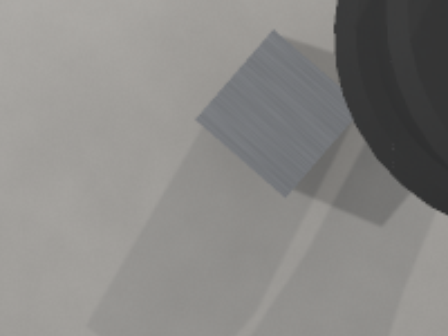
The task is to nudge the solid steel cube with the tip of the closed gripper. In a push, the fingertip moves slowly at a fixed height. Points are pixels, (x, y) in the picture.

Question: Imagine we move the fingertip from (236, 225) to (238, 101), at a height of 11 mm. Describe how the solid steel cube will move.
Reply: It slides, and turns clockwise by about 20° (seen from above).
